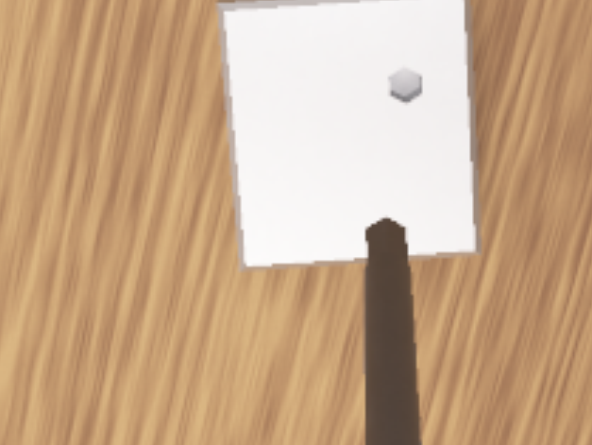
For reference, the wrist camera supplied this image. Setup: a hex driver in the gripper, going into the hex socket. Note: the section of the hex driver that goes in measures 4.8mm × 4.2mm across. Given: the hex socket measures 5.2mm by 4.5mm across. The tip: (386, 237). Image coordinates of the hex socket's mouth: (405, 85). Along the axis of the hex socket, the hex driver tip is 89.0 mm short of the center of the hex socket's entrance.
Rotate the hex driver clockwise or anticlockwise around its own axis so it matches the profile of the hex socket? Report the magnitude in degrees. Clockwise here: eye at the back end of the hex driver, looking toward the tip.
Anticlockwise, 3°
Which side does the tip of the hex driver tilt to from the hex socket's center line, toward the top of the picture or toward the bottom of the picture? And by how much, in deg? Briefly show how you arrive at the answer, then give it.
Tip at (386, 237)
30 mm back along its center line: (390, 358)
If it were straight, that would be at (396, 313)
The difference has a component of 46.1 px toward the bottom of the picture
At about 10.62 px/mm, that's 46.1 / 10.62 = 4.3 mm
Its back end leans asin(4.3 / 30) = 8° that way, so its tip points toward the top of the picture
So: Up, 8°
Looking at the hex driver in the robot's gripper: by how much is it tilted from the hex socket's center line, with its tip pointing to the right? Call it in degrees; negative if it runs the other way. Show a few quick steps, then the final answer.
Tip at (386, 237)
30 mm back along its center line: (390, 358)
If it were straight, that would be at (396, 313)
The difference has a component of 5.8 px to the left
At about 10.87 px/mm, that's 5.8 / 10.87 = 0.5 mm
Its back end leans asin(0.5 / 30) = 1° that way, so its tip points to the right
So: 1
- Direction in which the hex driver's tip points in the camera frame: [0.00, -0.54, 0.84]
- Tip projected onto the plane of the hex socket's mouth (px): (365, 89)
